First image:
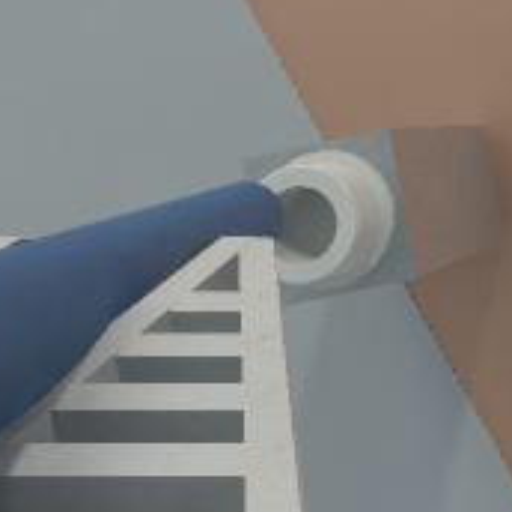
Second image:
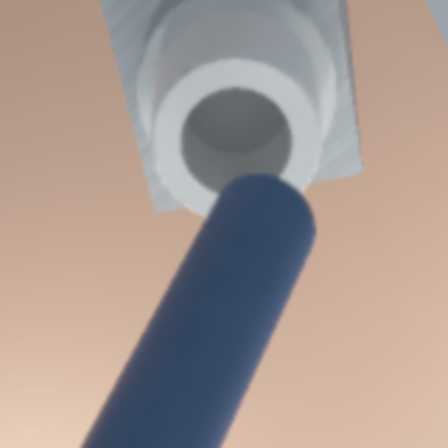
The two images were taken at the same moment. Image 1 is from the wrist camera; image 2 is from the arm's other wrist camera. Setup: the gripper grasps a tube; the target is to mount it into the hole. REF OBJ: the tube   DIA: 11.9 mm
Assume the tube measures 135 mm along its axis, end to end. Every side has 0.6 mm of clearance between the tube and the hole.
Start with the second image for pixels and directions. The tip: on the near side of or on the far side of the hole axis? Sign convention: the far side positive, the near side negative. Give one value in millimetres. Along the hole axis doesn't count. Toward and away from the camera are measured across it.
+2.2

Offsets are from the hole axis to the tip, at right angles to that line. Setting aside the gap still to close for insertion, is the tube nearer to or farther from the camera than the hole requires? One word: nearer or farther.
farther

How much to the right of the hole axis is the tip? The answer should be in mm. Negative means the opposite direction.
+3.2

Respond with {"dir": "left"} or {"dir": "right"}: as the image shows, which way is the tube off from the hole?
{"dir": "right"}

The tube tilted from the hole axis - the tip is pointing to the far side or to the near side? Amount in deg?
0°
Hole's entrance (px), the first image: [298, 225]
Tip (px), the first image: [244, 219]
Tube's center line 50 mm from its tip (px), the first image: [178, 249]
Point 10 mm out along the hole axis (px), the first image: [274, 230]
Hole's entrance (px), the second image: [236, 143]
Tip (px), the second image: [264, 224]
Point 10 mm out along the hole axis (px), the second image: [235, 188]
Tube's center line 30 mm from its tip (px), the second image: [186, 380]
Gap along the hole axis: 13.9 mm
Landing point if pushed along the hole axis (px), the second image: [263, 161]
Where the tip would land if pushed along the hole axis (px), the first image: [280, 212]
